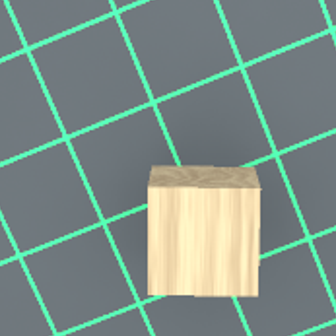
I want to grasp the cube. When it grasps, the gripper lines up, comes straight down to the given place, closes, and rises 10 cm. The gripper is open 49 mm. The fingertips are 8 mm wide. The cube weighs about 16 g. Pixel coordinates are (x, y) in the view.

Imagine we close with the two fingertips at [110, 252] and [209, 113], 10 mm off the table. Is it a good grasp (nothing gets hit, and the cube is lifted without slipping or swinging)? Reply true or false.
false
